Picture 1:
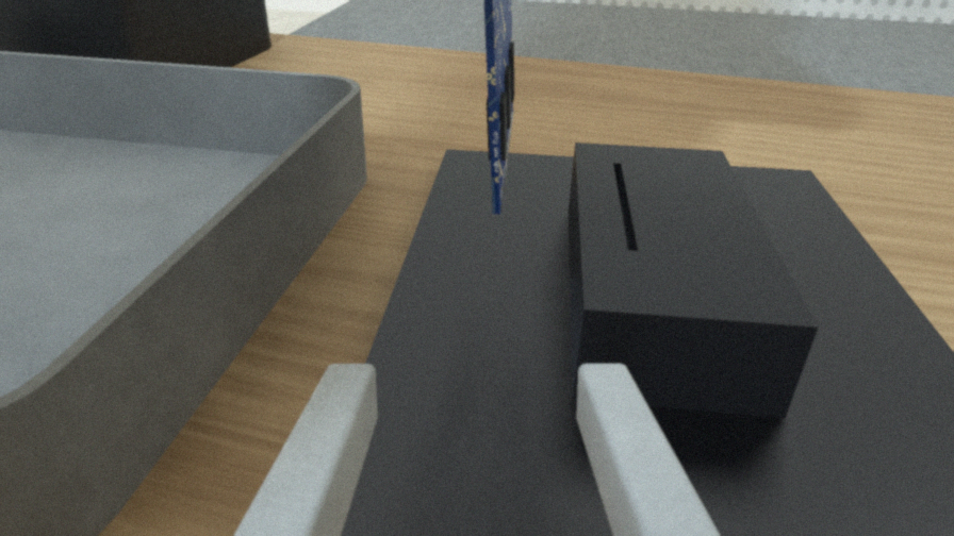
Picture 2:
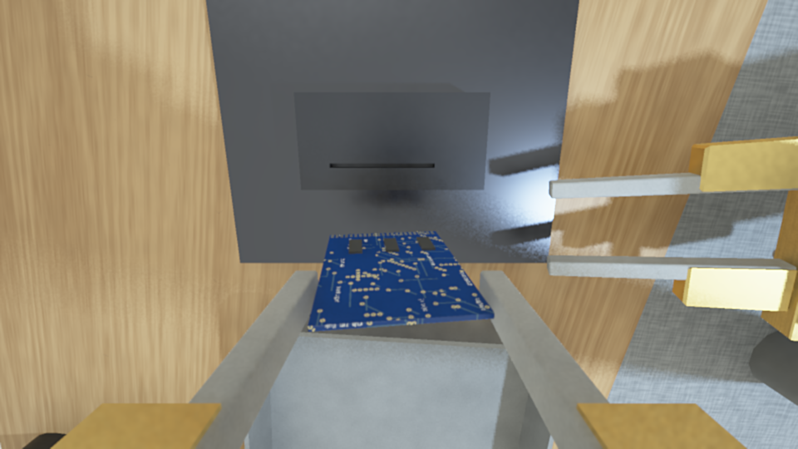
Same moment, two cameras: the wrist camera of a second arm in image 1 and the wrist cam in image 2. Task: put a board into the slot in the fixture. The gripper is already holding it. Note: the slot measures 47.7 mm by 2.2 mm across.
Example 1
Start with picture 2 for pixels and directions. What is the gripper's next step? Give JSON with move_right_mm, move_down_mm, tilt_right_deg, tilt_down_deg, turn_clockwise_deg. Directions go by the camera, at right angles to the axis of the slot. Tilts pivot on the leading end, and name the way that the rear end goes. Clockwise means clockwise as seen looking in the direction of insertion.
{"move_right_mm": -0.9, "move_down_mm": -29.8, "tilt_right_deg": -7, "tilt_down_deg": -3, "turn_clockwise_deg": 0}
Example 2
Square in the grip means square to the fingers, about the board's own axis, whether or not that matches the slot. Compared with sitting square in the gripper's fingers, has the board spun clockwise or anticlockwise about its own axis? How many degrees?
0°
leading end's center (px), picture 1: (504, 159)
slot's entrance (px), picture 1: (624, 201)
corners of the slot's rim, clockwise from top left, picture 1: (613, 162), (621, 163), (638, 251), (628, 250)
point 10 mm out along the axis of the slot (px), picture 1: (629, 163)
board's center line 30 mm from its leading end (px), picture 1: (500, 34)
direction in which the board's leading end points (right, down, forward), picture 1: [0.05, 0.78, 0.63]
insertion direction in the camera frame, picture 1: [-0.02, 0.85, 0.53]
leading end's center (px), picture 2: (383, 234)
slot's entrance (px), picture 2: (382, 165)
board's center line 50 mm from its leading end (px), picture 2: (396, 289)
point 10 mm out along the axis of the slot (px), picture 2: (380, 167)
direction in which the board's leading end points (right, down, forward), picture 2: [-0.12, -0.30, 0.95]
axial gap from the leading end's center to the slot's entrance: 10 mm
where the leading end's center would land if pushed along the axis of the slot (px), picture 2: (384, 228)
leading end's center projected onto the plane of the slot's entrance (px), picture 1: (502, 195)
